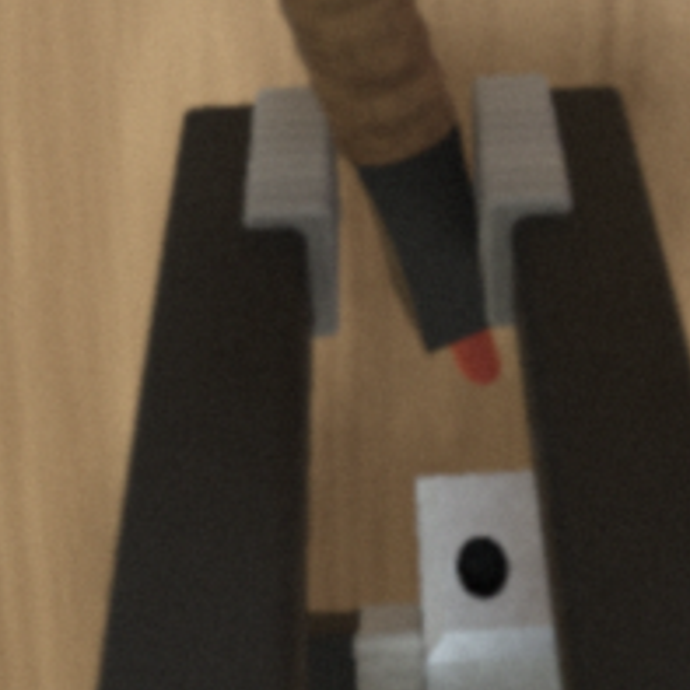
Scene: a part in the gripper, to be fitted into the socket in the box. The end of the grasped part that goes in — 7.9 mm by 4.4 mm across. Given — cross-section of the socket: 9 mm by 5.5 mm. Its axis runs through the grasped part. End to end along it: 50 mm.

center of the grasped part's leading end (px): (479, 362)
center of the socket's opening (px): (482, 567)
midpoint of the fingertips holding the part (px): (404, 141)
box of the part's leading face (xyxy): [456, 340, 502, 386]
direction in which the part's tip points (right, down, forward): [0.29, 0.84, 0.46]
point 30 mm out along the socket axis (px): (478, 346)
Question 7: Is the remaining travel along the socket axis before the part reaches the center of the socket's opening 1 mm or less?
no
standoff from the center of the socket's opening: 16.3 mm
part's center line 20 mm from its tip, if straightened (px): (476, 203)
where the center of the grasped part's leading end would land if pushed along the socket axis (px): (481, 475)
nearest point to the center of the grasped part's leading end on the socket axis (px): (480, 454)
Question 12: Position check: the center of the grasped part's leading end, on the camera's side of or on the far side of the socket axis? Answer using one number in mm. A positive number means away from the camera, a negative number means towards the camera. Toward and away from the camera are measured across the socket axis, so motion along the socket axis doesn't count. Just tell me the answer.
+13.3
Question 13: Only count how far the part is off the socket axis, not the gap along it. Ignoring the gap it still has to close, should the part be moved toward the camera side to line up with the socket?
Yes
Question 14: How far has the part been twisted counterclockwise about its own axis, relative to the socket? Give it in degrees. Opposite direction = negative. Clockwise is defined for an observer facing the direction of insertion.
+15
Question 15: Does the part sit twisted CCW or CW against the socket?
It sits twisted 15° CCW.
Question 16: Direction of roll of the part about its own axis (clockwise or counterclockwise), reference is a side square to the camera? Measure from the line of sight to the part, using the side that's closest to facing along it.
counterclockwise
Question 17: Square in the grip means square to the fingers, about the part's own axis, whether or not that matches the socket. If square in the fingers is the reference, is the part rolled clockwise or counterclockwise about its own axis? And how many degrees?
15° counterclockwise
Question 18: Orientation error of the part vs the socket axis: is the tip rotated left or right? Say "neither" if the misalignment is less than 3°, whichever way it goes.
right
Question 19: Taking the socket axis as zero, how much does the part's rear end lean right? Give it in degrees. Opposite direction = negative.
-15
